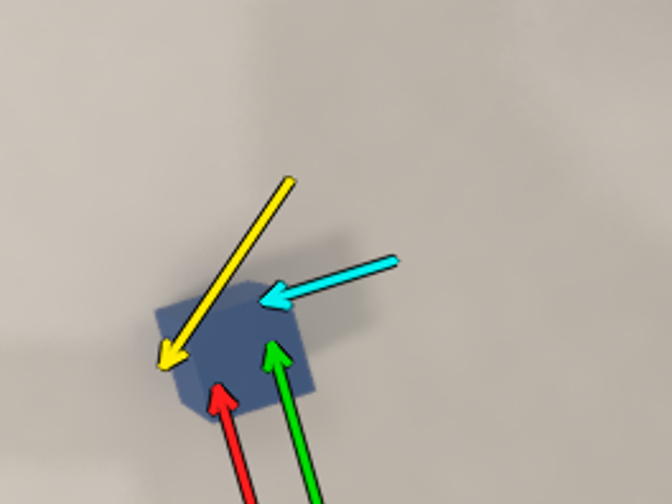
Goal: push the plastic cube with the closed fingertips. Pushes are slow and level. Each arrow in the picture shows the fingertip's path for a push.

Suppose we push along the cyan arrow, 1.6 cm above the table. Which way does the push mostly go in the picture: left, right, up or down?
left

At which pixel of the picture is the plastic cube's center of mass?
[231, 349]

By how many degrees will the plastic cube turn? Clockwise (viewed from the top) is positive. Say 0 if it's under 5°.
-28
